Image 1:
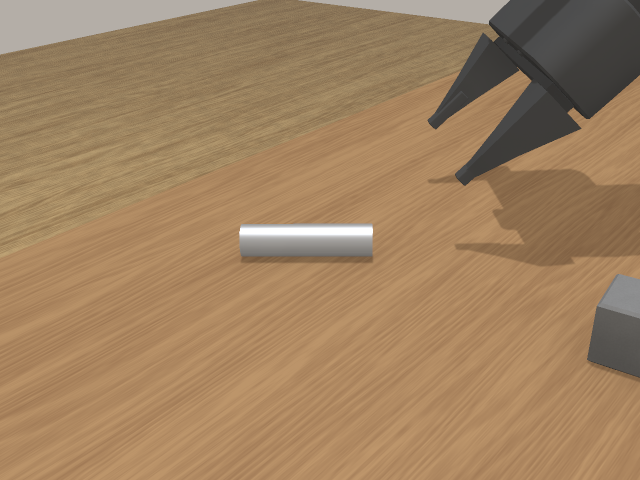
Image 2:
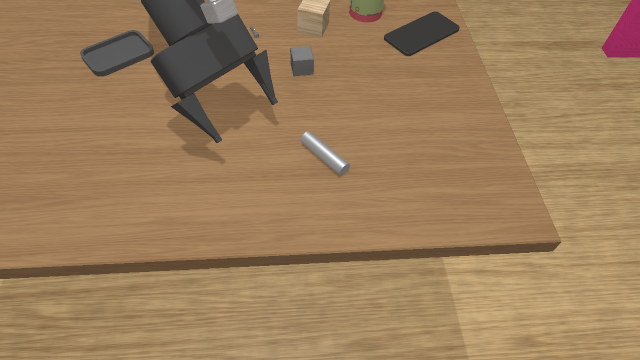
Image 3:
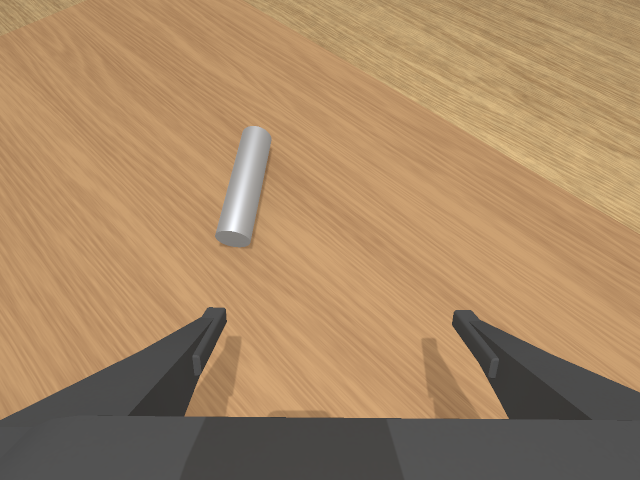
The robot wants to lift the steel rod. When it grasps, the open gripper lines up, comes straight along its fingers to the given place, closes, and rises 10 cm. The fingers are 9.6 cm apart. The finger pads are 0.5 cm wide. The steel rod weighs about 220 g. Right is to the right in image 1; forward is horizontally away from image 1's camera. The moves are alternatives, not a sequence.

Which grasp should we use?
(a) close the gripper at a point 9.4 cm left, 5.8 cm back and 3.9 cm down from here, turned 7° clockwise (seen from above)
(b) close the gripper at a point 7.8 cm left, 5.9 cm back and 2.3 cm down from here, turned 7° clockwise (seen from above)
(a)

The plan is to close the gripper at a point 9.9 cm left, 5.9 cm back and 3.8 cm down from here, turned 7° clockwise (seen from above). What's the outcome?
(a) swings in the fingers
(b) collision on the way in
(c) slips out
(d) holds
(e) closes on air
d

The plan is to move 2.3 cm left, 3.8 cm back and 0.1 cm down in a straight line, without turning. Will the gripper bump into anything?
No
